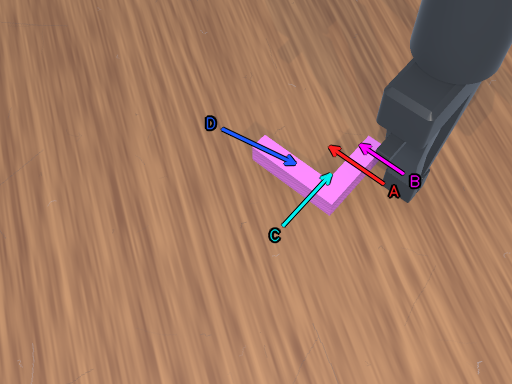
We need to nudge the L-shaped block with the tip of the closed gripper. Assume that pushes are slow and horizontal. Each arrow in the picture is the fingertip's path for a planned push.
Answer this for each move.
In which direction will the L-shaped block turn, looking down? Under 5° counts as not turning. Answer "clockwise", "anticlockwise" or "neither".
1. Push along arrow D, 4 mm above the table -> neither
